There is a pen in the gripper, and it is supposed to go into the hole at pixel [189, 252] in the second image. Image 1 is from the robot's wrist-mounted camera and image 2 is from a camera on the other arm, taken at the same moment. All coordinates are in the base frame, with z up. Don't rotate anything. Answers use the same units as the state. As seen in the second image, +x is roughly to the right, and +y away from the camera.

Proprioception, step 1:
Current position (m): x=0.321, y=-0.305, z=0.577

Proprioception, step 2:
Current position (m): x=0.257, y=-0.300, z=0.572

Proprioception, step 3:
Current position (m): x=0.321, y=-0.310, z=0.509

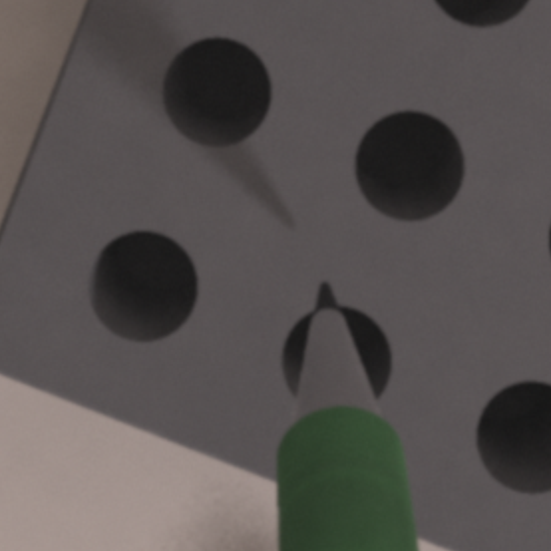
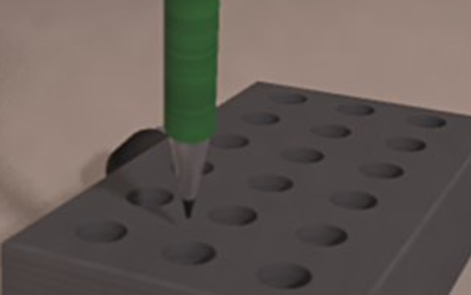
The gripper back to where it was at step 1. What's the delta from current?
x=0.000, y=0.005, z=0.068
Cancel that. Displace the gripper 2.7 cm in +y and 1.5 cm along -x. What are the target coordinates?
x=0.306, y=-0.283, z=0.509
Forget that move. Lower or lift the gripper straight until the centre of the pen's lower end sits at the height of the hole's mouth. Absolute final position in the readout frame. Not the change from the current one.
x=0.321, y=-0.310, z=0.505
